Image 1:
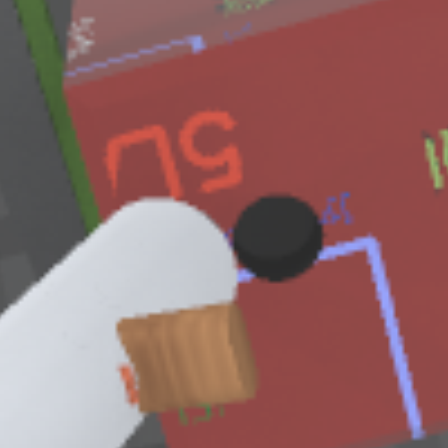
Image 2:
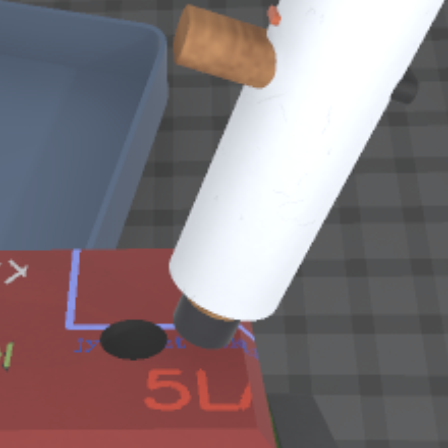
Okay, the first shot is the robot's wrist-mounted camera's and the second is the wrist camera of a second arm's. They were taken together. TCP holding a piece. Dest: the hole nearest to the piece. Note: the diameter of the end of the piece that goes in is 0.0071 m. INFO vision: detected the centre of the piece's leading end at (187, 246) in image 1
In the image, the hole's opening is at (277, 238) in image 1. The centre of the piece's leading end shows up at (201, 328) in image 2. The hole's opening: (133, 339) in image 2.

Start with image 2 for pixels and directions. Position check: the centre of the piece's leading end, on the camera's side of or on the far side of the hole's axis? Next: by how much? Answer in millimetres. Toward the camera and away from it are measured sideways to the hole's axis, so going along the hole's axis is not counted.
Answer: Camera's side, 2.1 mm
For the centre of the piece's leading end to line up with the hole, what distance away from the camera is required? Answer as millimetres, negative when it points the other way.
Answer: 2.1
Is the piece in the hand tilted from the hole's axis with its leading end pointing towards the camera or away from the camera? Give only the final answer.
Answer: Away
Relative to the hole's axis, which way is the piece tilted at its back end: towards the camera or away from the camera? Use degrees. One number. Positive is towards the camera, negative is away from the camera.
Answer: 3
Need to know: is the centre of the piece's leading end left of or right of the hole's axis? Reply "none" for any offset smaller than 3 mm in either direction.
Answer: Right
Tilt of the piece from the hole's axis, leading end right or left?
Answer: Left
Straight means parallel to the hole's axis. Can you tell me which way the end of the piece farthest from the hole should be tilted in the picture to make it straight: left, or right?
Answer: Left
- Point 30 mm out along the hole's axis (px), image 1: (312, 359)
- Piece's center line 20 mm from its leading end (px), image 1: (112, 325)
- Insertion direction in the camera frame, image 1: [0.02, -0.35, 0.94]
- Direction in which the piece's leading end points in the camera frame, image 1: [0.34, -0.35, 0.87]
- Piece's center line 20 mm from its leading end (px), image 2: (273, 178)
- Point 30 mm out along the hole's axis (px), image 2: (130, 90)
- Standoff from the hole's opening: 3.2 mm
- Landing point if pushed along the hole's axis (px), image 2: (200, 351)
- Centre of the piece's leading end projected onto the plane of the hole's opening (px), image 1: (185, 235)
